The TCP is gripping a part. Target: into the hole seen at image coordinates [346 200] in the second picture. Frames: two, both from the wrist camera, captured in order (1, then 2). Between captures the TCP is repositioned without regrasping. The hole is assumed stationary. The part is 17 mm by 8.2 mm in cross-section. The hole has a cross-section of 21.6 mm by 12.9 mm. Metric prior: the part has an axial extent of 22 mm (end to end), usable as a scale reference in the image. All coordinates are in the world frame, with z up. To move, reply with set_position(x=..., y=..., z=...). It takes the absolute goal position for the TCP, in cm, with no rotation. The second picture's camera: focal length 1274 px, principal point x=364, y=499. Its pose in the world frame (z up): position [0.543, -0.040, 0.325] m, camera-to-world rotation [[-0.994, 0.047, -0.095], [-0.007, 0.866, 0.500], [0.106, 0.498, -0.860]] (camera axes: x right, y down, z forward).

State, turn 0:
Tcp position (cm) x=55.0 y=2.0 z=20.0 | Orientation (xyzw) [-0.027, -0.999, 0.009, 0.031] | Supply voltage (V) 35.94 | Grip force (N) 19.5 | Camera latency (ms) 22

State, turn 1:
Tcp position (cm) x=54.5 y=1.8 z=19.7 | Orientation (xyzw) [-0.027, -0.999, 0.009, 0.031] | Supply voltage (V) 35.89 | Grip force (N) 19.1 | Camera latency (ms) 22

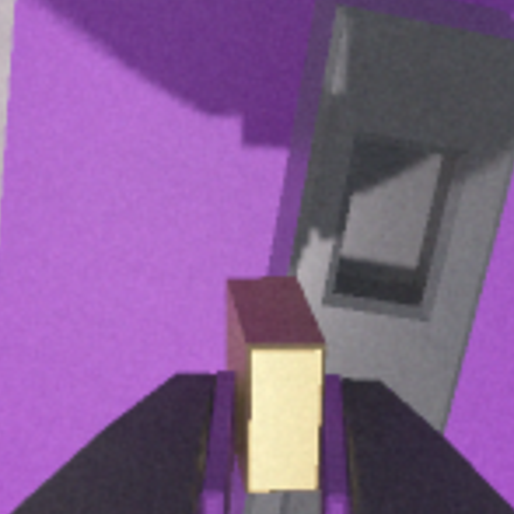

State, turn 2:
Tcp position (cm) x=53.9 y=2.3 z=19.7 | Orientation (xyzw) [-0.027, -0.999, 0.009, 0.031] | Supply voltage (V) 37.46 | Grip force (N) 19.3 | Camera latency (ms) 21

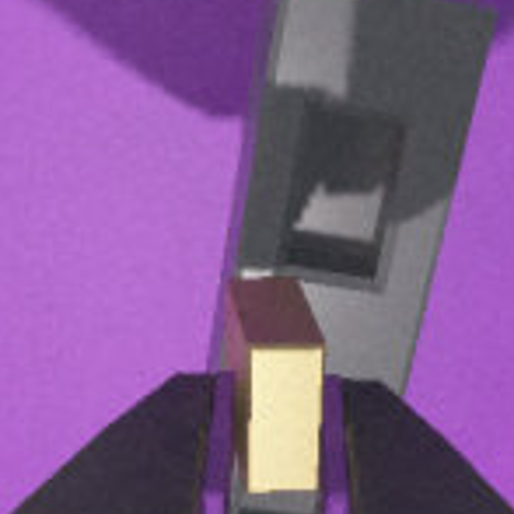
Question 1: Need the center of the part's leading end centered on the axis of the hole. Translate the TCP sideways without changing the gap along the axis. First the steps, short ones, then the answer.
Now at x=53.9 y=2.3 z=19.7
Move by x=-1.3 y=-0.9 z=0.0
x: 53.9 - 1.3 = 52.6
y: 2.3 - 0.9 = 1.4
z: 19.7 + 0.0 = 19.7
Answer: set_position(x=52.6, y=1.4, z=19.7)
